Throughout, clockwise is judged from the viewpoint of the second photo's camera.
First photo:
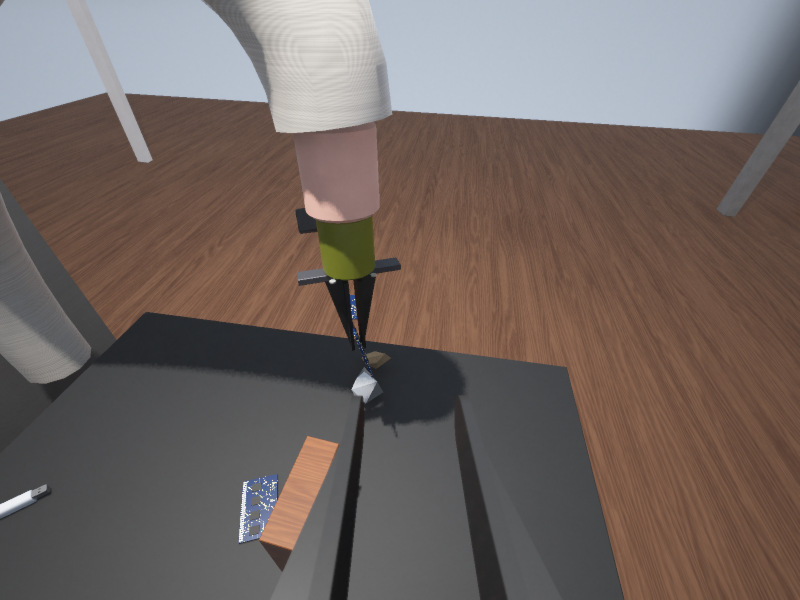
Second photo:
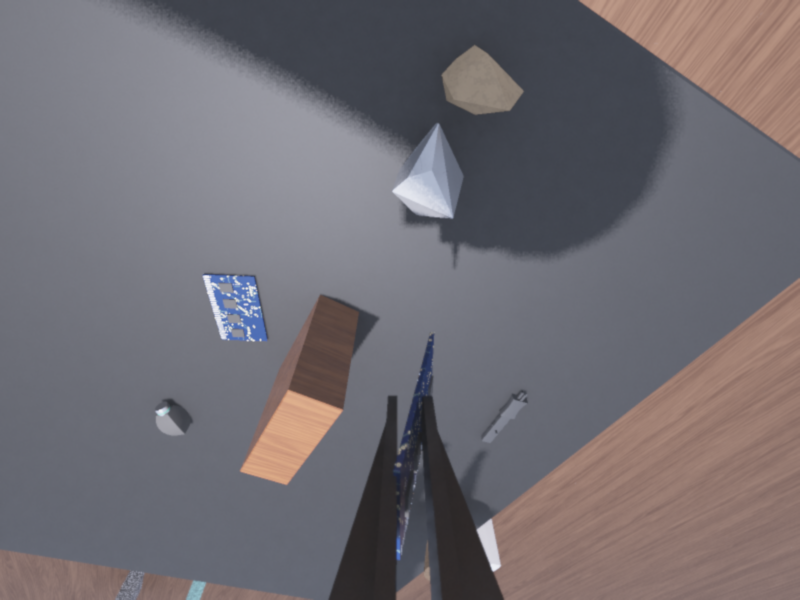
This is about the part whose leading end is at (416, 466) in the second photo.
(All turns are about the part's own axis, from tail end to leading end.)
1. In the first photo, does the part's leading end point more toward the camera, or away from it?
Toward
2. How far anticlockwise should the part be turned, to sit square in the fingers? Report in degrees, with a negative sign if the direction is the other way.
12
